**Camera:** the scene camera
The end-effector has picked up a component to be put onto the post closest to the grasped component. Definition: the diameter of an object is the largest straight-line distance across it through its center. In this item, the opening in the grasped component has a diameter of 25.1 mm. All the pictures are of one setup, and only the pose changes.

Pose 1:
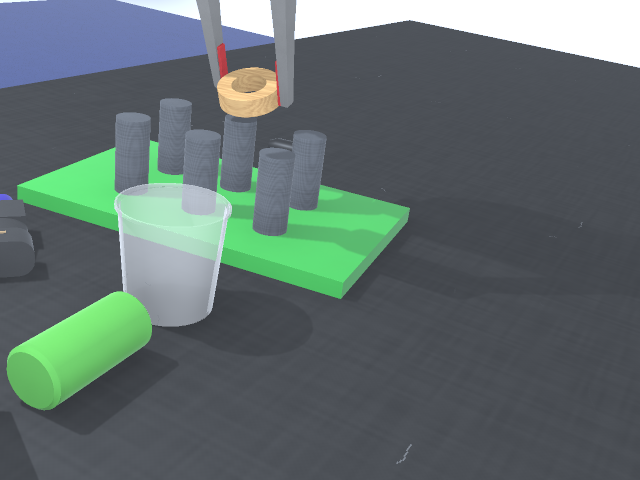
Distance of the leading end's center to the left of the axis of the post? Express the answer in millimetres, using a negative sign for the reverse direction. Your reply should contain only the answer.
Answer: -6.0
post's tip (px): (241, 118)
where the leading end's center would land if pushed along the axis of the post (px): (249, 121)

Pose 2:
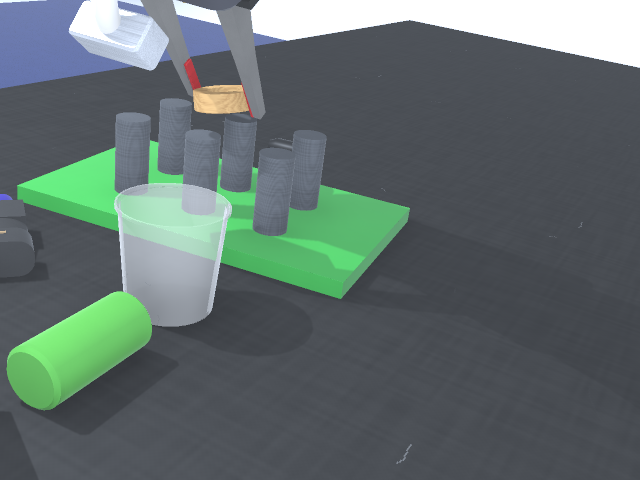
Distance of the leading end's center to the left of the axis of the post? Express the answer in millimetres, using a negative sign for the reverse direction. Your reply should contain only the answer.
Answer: +11.8
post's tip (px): (241, 118)
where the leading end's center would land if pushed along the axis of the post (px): (225, 116)

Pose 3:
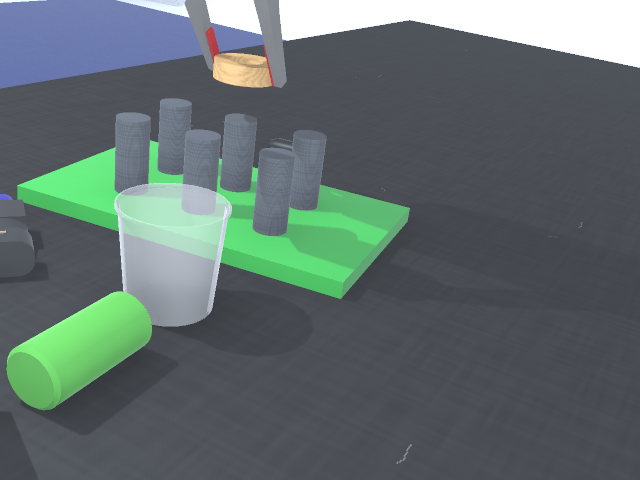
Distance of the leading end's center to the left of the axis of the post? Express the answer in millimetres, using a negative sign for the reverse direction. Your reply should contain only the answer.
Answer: 0.0
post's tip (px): (241, 118)
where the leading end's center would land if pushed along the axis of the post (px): (241, 118)

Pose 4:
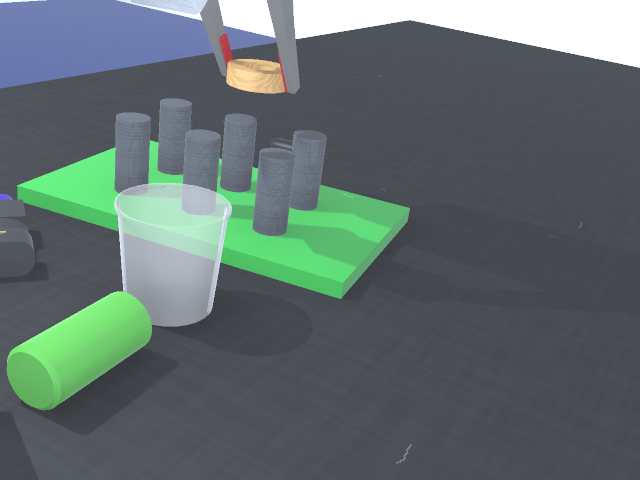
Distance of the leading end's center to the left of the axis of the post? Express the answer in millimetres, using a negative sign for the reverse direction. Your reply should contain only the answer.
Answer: -9.8
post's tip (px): (241, 118)
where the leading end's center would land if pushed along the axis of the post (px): (254, 119)

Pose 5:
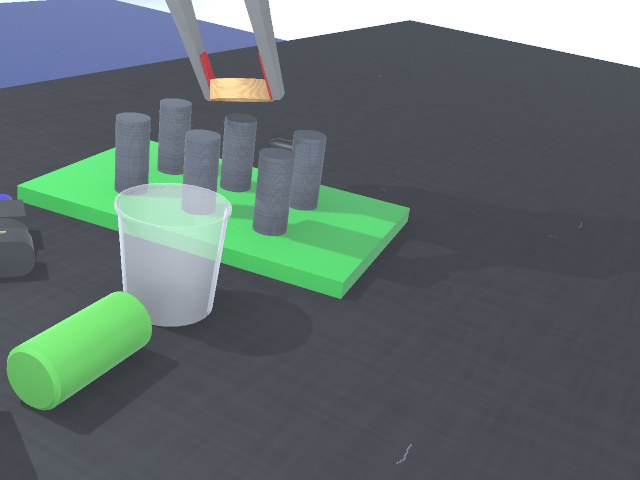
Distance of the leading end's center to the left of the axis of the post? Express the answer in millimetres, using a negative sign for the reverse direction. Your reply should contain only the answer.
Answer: +0.4
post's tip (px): (241, 118)
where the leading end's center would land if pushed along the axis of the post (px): (240, 123)

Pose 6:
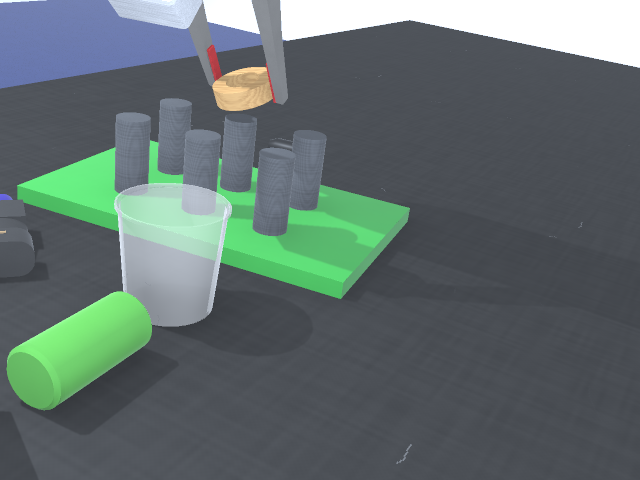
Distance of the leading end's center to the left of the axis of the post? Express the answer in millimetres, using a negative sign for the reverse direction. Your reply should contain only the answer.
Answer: -3.3
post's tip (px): (241, 118)
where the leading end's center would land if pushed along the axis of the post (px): (245, 118)
